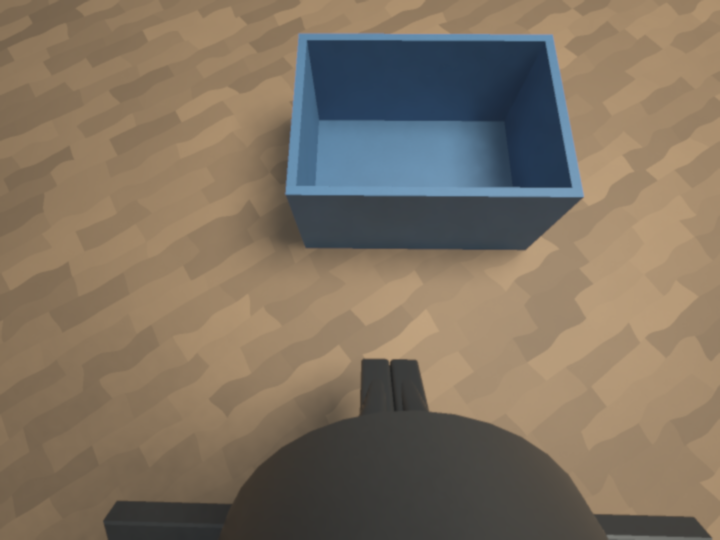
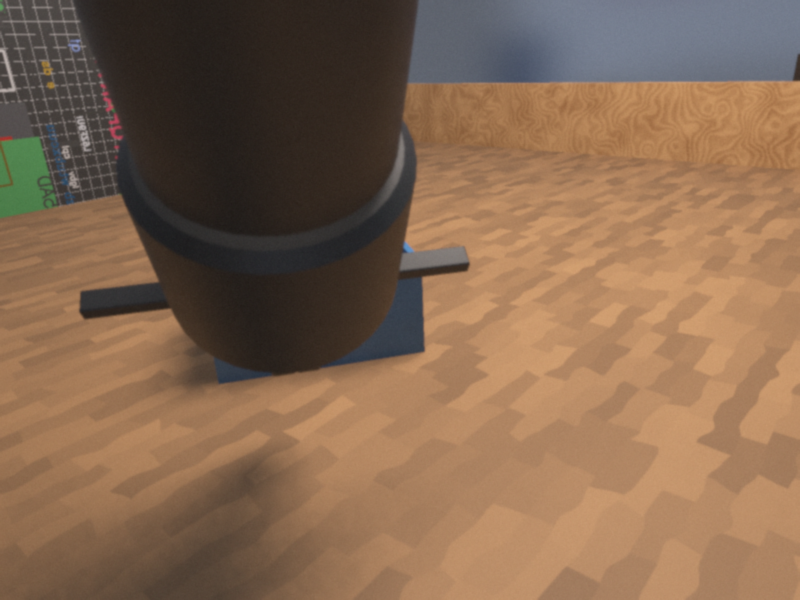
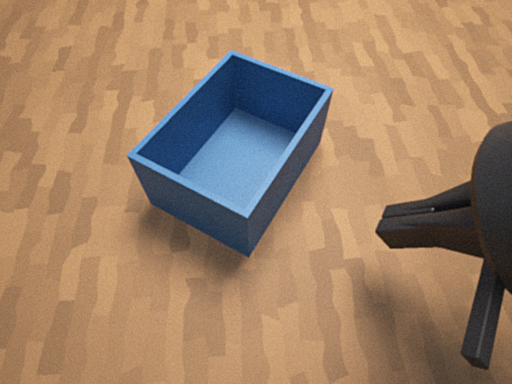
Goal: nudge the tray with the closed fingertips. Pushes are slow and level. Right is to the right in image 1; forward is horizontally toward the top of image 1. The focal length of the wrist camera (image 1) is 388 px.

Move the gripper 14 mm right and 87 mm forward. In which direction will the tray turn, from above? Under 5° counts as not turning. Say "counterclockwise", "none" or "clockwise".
none

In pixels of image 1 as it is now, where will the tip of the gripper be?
[416, 175]

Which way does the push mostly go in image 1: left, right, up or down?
up

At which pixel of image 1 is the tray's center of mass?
[418, 156]
